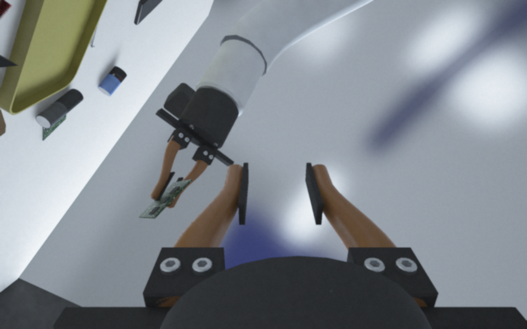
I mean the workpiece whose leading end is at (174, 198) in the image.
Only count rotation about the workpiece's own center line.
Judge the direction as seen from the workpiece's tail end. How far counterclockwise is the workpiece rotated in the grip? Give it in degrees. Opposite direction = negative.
16

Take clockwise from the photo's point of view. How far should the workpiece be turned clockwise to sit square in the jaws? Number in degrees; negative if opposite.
-16

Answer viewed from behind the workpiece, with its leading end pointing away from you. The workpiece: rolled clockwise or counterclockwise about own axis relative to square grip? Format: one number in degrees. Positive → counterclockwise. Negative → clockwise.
16

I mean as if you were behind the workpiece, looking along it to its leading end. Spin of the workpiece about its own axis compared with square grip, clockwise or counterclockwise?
Counterclockwise
